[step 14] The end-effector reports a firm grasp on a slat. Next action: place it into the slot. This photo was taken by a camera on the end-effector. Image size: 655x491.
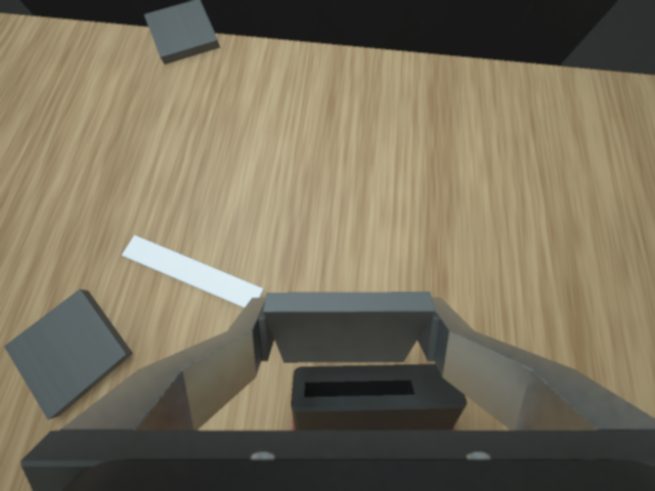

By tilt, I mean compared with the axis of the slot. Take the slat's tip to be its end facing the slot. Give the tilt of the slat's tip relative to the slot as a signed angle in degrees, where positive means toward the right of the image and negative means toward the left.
-2°
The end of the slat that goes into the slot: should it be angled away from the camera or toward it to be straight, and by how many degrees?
Toward the camera, 15°
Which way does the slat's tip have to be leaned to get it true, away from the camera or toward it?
Toward
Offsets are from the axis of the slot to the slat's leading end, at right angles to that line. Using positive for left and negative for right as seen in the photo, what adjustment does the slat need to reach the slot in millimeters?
-8.6 mm
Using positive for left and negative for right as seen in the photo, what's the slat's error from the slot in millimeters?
+8.6 mm
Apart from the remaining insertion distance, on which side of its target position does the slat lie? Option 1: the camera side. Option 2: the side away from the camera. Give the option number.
2
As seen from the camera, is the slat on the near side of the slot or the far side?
far
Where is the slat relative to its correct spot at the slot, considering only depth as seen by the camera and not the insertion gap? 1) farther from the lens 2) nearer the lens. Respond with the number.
1
